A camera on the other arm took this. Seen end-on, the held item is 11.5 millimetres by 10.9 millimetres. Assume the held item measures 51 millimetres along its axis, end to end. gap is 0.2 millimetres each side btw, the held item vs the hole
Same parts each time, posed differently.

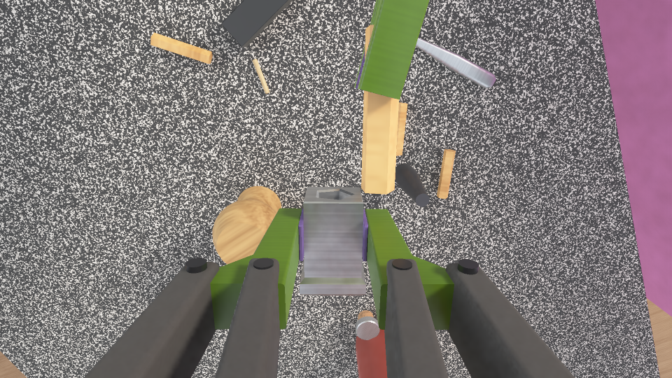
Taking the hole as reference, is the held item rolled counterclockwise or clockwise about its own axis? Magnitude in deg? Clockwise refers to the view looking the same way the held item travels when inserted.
6° counterclockwise
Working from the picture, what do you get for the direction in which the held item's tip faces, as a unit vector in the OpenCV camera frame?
[-0.01, 0.97, 0.26]

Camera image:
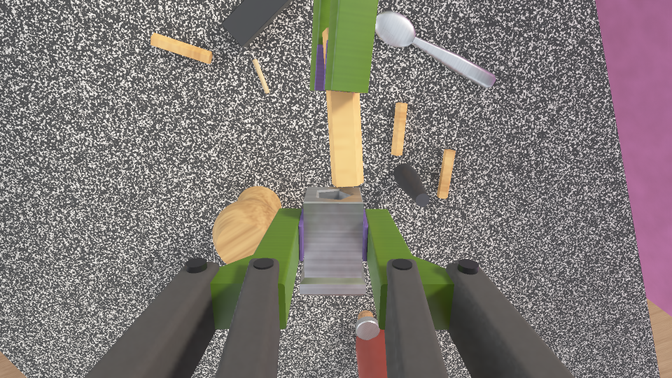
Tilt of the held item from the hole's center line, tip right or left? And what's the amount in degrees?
4° right
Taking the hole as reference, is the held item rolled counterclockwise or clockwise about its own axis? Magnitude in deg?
13° counterclockwise
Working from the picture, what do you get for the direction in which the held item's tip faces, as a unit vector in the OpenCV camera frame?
[0.06, 0.98, 0.21]

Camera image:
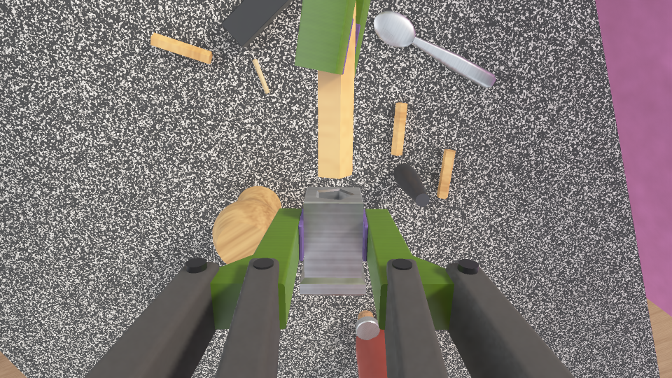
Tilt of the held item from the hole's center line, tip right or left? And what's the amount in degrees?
0°
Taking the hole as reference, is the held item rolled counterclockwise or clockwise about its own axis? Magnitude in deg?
0°
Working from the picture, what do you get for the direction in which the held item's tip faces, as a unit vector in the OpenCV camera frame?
[-0.01, 0.96, 0.29]

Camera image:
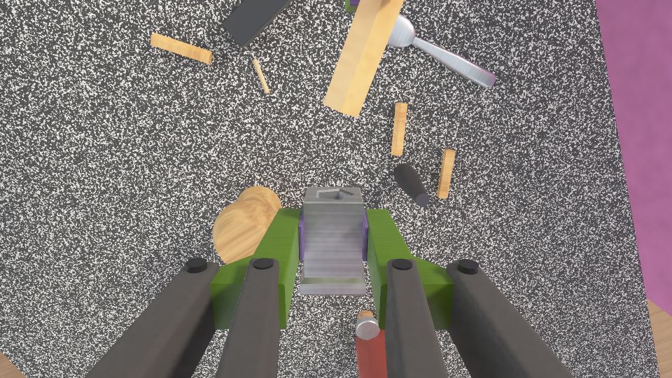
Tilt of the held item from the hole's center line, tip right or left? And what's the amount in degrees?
20° left
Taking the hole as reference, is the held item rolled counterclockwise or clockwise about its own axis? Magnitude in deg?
20° clockwise
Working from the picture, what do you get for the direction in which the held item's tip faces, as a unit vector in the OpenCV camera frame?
[-0.36, 0.89, 0.29]

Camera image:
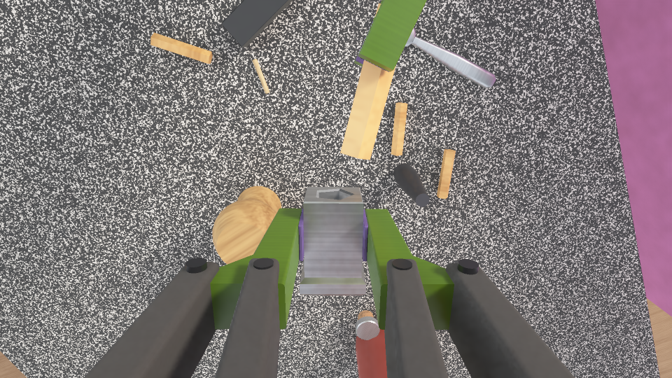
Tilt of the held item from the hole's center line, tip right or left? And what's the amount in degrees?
14° left
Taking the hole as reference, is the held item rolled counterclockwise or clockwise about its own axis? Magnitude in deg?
10° clockwise
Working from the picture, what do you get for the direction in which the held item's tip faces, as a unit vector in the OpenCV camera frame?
[-0.25, 0.94, 0.22]

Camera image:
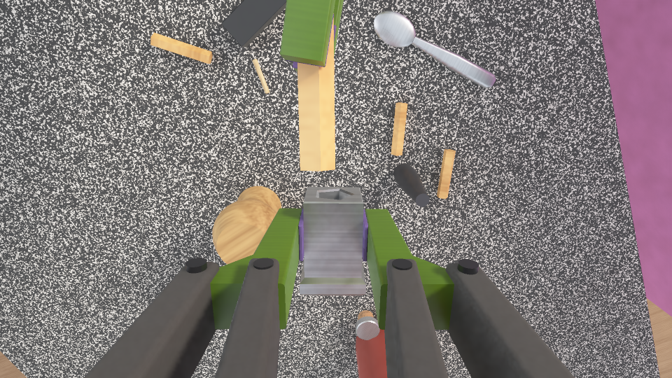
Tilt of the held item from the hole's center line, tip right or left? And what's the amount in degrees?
1° right
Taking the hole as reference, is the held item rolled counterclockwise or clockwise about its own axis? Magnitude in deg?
4° clockwise
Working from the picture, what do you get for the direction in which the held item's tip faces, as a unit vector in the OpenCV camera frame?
[0.01, 0.99, 0.15]

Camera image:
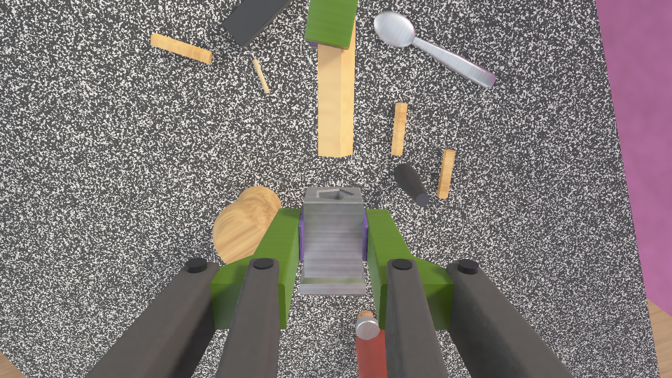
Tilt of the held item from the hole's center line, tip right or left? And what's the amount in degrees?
0°
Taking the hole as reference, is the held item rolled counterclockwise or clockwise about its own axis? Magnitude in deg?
0°
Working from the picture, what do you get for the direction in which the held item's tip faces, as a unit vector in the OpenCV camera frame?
[-0.01, 0.96, 0.28]

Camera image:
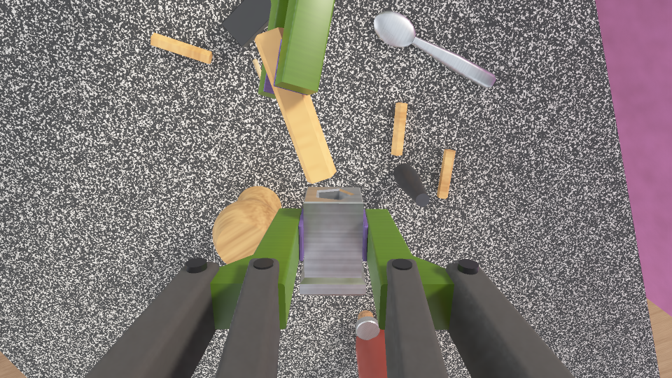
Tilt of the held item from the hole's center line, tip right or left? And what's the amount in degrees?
19° right
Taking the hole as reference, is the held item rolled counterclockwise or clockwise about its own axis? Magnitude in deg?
19° counterclockwise
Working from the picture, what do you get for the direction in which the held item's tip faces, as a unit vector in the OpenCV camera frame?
[0.32, 0.91, 0.27]
